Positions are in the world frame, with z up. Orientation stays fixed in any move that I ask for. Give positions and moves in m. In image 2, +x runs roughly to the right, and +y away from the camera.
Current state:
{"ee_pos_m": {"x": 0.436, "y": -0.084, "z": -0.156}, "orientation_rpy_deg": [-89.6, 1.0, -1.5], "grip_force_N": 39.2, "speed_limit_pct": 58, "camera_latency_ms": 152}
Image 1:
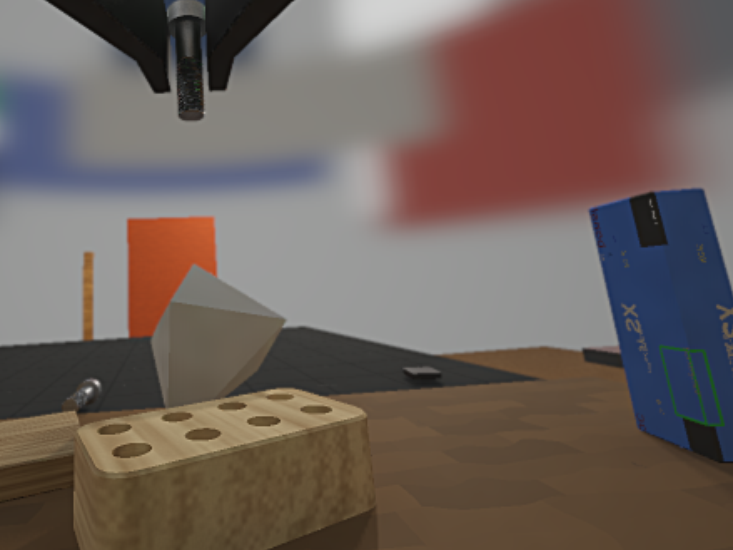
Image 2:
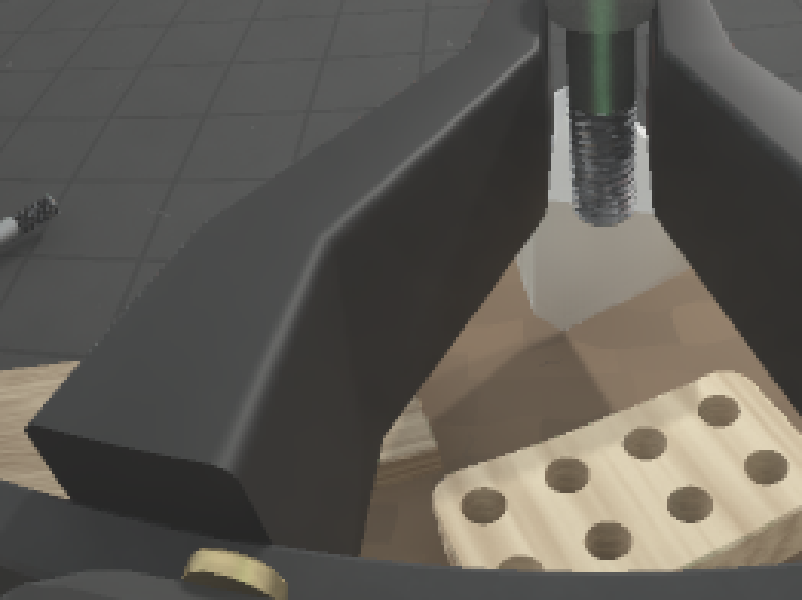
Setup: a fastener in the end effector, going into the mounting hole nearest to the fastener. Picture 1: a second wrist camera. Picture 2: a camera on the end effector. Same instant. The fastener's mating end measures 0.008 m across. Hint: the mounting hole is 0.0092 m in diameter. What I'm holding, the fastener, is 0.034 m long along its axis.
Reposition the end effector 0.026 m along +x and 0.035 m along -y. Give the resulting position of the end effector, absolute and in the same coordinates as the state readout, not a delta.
{"x": 0.462, "y": -0.119, "z": -0.156}

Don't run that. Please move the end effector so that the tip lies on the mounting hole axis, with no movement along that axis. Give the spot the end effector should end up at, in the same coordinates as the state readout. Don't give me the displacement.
{"x": 0.436, "y": -0.084, "z": -0.156}
